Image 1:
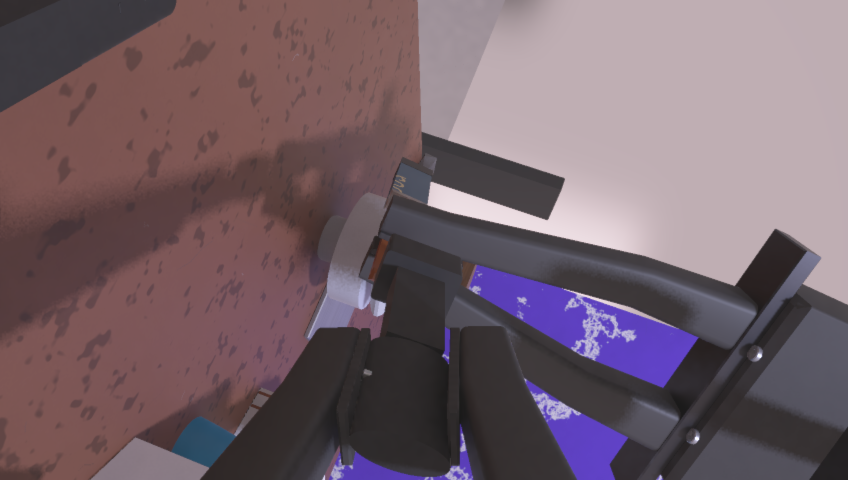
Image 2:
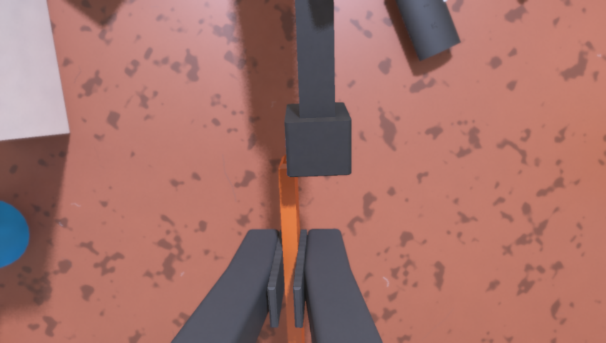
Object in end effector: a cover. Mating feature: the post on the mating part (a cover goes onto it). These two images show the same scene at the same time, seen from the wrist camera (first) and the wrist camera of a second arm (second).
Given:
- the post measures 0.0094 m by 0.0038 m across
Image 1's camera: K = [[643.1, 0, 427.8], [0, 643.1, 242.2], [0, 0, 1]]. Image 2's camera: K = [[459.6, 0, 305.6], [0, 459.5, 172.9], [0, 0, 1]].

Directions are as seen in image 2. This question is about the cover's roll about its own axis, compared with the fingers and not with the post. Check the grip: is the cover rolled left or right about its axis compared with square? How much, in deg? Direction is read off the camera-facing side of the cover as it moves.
Left, 23°
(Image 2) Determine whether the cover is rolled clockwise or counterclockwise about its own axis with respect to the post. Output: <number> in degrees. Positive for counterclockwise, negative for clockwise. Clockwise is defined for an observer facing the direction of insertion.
4
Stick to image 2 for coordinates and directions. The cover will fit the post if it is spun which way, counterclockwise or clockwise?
clockwise
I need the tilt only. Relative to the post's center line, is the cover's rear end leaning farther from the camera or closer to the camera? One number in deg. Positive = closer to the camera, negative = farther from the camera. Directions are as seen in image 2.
1
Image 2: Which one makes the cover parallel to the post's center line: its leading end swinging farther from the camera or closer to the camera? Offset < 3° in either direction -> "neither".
neither
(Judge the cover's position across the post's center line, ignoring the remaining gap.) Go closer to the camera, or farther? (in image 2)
Farther.
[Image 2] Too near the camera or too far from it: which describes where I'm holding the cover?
Too near the camera.
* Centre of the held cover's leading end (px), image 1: x=418, y=267
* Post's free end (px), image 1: x=386, y=281
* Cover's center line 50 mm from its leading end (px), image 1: x=407, y=374
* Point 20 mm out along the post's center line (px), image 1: x=377, y=316
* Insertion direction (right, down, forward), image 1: [0.04, -0.36, 0.93]
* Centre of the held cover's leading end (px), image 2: x=317, y=162
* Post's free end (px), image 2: x=287, y=159
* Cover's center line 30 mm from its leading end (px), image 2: x=314, y=25
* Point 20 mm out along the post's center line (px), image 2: x=283, y=75
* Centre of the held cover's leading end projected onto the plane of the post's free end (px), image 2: x=318, y=165
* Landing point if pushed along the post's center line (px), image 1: x=418, y=266
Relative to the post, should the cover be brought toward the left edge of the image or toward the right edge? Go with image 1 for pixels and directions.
It should be brought toward the left edge.
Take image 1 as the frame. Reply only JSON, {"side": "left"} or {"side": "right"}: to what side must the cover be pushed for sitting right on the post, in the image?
{"side": "left"}
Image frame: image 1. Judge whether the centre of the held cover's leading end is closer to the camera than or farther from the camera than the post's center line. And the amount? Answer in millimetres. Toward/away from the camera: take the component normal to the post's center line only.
Closer, 6.0 mm
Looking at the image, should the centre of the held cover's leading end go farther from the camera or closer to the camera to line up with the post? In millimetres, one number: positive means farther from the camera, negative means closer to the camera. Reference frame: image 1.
6.0
